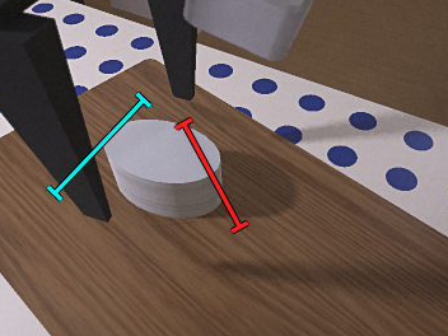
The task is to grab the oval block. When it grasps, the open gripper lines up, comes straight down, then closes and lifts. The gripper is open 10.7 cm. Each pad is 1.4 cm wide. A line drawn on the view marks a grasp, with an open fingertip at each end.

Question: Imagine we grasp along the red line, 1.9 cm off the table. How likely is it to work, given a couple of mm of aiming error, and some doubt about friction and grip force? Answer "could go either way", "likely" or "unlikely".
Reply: unlikely
